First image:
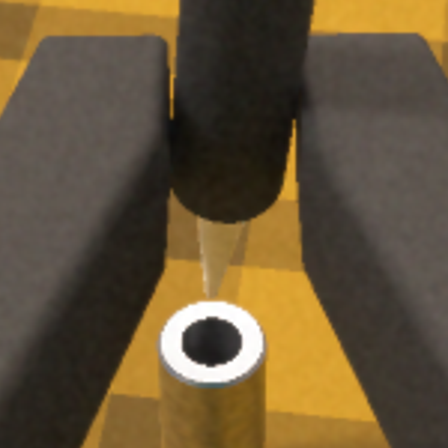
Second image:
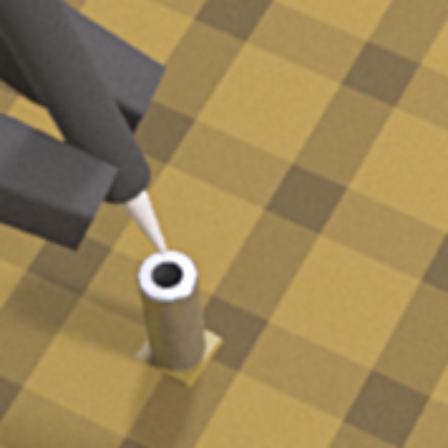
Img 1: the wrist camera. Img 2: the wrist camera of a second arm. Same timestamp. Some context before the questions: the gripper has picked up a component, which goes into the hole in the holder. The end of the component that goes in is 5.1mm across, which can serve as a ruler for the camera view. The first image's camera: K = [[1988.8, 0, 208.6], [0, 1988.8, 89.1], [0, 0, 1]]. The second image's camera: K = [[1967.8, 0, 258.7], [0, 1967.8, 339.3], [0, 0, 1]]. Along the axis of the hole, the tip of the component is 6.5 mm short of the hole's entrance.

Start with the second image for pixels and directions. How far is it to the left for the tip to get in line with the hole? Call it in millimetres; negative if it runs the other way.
0.0

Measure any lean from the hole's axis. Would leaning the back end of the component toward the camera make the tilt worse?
No

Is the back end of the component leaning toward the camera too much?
No

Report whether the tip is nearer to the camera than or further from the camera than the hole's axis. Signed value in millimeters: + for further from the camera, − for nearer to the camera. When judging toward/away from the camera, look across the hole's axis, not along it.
0.0

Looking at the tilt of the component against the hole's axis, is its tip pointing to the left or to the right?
Right

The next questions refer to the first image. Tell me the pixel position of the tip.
(211, 293)

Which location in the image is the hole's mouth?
(211, 341)

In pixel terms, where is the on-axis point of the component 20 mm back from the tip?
(226, 173)

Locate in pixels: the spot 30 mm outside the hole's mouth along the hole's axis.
(208, 95)

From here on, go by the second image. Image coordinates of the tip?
(163, 252)

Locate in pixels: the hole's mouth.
(167, 274)

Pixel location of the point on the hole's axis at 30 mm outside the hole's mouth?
(150, 165)

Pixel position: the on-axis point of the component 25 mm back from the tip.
(111, 160)

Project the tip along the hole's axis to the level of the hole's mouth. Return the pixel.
(167, 274)

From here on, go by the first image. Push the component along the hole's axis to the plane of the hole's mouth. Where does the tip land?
(212, 341)

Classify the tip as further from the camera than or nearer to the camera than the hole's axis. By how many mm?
0.0 mm
